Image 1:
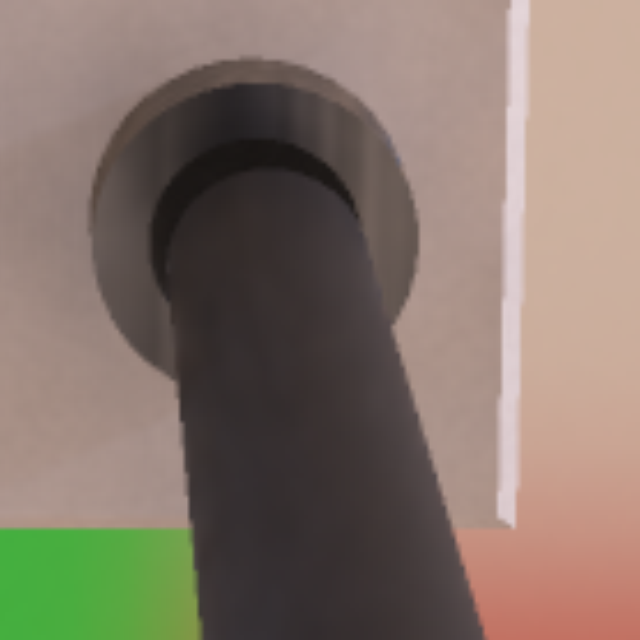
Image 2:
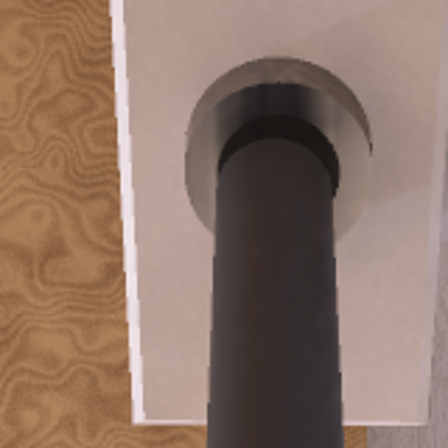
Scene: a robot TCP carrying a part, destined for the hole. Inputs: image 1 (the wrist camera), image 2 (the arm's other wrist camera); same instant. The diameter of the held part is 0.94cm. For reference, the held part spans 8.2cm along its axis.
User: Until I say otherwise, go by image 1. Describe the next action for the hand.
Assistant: It's lined up and straight, so push it straight in.
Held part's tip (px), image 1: (268, 267)
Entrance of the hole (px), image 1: (255, 242)
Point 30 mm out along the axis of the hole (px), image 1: (305, 477)
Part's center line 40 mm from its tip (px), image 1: (337, 624)
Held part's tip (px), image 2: (274, 194)
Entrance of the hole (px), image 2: (278, 174)
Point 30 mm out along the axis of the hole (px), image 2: (276, 371)
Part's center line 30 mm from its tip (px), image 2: (275, 398)
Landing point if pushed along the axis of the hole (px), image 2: (274, 173)
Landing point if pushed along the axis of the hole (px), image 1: (262, 244)
